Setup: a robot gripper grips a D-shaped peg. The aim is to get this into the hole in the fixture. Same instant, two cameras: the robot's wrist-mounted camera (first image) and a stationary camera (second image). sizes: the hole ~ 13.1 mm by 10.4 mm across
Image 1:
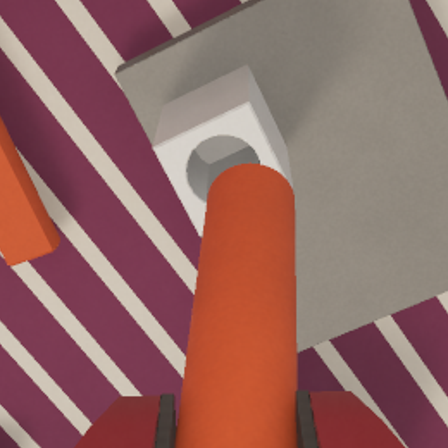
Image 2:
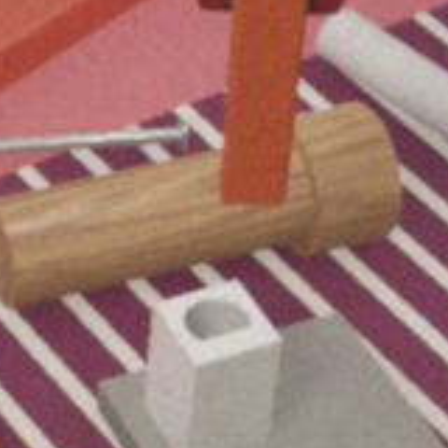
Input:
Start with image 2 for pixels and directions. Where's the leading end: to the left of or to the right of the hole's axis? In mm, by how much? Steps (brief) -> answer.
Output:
Leading end at [252, 192], hole at [217, 320]
Gap along the axis ≈ 28.2 mm
Pushed straight in, it lands at [238, 303]
Its miss has a component of 19.0 px to the right
Scale that way ≈ 5.16 px/mm
Offset = 19.0 / 5.16 = 3.7 mm
So: 3.7 mm right

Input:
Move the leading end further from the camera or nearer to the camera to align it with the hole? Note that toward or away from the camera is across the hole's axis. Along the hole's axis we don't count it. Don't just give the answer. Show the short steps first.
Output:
Image 2: leading end at [252, 192], hole at [217, 320]
Image 1: leading end at [251, 199], hole at [223, 171]
Let g be the gap along the axis, d the offset away from image 2's camera, and s the offset to the right in image 2
s ≈ 3.7 mm
In image 2 it looks 24.5 mm out along the axis: 0.73 g + 0.68 d = 24.5
In image 1 it looks 3.9 mm out along the axis: 0.32 g - 0.94 d + 0.07 s = 3.9
Solving: g = 28.2 mm, d = 5.7 mm
So: Nearer

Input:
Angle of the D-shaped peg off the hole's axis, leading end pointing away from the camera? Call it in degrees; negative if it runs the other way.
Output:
10

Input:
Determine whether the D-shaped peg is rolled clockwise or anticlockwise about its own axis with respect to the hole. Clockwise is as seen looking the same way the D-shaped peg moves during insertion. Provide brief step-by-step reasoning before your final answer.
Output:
Across its leading end, its midline runs from [222, 193] to [282, 192]
Matched to the hole, that would run from [225, 202] to [279, 183]
So it's rolled about 24° clockwise
So: Clockwise

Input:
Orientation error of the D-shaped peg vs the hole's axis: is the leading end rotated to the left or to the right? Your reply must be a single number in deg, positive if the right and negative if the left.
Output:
1
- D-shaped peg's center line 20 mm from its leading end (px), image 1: [246, 278]
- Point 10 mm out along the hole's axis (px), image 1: [223, 191]
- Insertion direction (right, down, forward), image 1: [0.03, -0.44, 0.90]
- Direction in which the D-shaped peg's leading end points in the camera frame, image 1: [0.06, -0.59, 0.81]
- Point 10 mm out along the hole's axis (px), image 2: [221, 282]
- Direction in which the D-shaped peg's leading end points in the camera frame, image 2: [0.03, 0.61, 0.79]
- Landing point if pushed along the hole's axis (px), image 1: [248, 142]

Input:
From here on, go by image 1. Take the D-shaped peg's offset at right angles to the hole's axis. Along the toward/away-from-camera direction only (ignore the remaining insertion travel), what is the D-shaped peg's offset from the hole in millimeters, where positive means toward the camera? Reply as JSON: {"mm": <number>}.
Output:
{"mm": 5.3}

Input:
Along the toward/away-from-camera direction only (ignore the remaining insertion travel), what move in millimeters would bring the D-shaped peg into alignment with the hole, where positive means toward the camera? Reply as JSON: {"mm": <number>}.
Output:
{"mm": -5.3}
